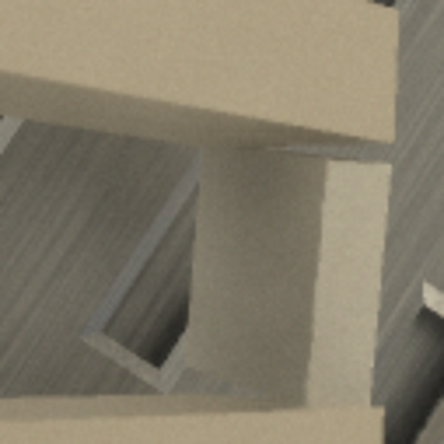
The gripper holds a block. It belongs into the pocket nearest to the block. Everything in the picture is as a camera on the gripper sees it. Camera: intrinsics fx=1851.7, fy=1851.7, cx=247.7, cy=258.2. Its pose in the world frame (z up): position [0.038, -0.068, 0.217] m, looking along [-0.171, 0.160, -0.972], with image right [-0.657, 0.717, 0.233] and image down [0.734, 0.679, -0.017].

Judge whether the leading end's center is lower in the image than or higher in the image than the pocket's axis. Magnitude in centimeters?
higher, 0.05 cm
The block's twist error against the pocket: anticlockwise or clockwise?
The twist error is anticlockwise.
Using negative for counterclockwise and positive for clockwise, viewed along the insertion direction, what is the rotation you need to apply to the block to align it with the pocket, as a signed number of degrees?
+31°
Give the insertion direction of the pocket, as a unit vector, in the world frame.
[0.00, 0.00, -1.00]
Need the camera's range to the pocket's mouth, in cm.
21.1 cm
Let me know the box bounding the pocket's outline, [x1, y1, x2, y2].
[102, 157, 272, 371]
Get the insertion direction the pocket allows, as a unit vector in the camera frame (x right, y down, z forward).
[-0.23, 0.02, 0.97]
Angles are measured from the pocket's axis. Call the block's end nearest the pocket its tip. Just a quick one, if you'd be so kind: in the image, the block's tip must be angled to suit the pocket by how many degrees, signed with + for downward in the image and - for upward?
+8°
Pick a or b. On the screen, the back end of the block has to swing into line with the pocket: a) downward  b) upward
b
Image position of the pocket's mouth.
[188, 263]
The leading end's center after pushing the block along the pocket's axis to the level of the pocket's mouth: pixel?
[180, 259]
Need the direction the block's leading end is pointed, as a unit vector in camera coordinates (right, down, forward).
[-0.48, -0.12, 0.87]
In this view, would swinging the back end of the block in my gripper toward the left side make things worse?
No
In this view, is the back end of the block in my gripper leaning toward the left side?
No
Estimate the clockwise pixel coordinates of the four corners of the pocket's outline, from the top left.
[215, 157], [272, 197], [161, 371], [102, 332]
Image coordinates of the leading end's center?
[223, 255]
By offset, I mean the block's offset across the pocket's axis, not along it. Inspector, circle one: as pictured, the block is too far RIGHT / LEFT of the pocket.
Left
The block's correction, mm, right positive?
0.9 mm
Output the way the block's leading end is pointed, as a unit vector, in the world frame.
[0.08, -0.28, -0.96]
